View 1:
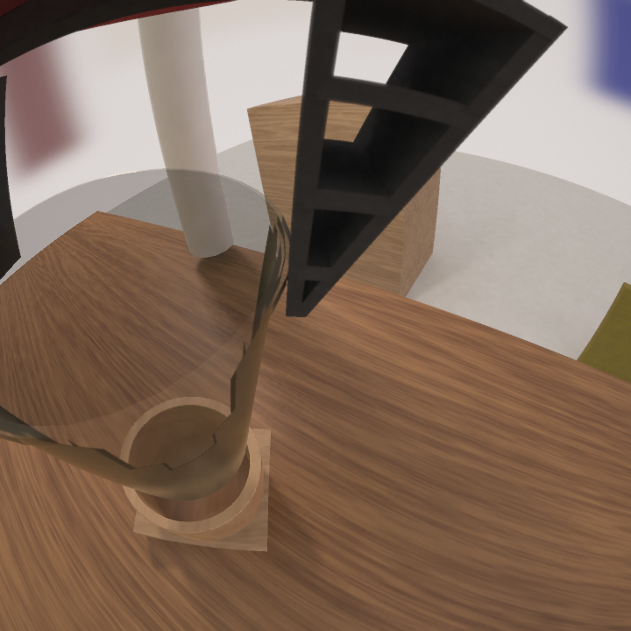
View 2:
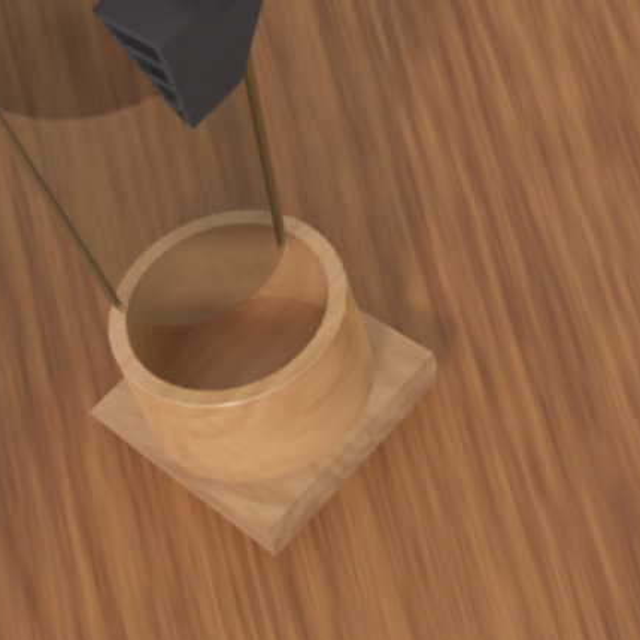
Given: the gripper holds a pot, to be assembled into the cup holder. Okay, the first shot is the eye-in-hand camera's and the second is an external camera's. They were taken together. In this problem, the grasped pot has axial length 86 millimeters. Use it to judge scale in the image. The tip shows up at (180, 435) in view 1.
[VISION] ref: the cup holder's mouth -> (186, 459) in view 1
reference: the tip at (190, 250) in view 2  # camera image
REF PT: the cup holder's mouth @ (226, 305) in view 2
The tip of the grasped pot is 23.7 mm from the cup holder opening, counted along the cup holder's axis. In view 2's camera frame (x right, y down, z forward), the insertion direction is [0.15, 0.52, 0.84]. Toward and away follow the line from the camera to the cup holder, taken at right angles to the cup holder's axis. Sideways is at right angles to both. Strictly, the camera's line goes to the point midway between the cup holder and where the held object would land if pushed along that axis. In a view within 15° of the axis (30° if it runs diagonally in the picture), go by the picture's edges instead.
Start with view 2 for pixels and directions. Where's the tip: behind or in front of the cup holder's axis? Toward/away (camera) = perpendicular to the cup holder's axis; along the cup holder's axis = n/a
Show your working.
View 2: tip at (190, 250), cup holder at (226, 305)
View 1: tip at (180, 435), cup holder at (186, 459)
Let g be the gap along the axis, d the offset away from view 2's camera, and s the offset to the right in view 2
s ≈ -3.1 mm
In view 2 it looks 17.1 mm out along the axis: 0.65 g + 0.76 d = 17.1
In view 1 it looks 8.8 mm out along the axis: 0.41 g - 0.87 d - 0.28 s = 8.8
Solving: g = 23.8 mm, d = 2.1 mm
Final answer: behind
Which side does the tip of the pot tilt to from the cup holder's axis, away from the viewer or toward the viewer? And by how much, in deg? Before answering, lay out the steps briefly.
Tip at (190, 250)
50 mm back along its center line: (138, 118)
If it were straight, that would be at (137, 126)
The difference has a component of 6.7 px away from the viewer
At about 2.86 px/mm, that's 6.7 / 2.86 = 2.3 mm
Its back end leans asin(2.3 / 50) = 3° that way, so its tip points toward the viewer
Final answer: toward, 3°
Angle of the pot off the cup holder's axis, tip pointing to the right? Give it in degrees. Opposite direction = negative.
-1
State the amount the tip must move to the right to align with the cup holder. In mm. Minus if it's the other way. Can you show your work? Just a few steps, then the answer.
Tip at (190, 250), cup holder at (226, 305)
Gap along the axis ≈ 23.7 mm
Pushed straight in, it lands at (214, 304)
Its miss has a component of 11.3 px to the left
Scale that way ≈ 3.6 px/mm
Offset = 11.3 / 3.6 = 3.1 mm
Final answer: 3.1
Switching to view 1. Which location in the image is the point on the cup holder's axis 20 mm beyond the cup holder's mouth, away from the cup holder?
(174, 442)
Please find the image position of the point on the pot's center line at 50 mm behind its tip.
(140, 362)
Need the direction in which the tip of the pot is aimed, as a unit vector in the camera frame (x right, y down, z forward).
[-0.14, 0.69, 0.71]
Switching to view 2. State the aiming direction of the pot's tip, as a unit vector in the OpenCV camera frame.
[0.15, 0.56, 0.81]
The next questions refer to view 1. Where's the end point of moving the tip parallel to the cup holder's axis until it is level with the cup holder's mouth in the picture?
(194, 457)
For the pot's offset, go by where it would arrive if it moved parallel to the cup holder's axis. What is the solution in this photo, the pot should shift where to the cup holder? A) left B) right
A
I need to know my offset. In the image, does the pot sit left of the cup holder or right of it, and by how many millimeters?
Right of it, 3.7 mm
